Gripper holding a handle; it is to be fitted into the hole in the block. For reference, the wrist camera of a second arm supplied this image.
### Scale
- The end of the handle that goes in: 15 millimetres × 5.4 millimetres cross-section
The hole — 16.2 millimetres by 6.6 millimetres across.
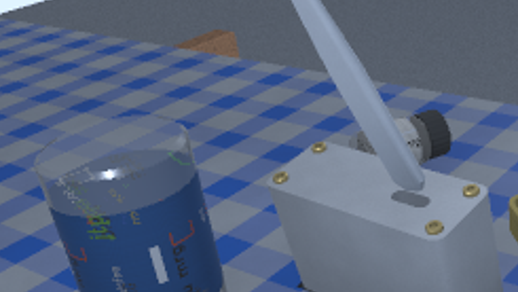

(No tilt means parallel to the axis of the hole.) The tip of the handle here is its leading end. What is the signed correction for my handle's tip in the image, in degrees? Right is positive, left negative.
-16°

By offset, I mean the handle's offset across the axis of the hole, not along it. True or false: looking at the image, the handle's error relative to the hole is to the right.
True

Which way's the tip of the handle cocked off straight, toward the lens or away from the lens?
Toward
